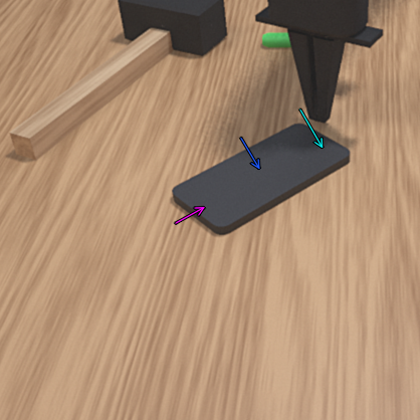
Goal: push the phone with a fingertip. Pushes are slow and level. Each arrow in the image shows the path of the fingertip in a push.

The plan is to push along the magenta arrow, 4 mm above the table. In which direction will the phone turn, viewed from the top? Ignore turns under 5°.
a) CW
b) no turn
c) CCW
b
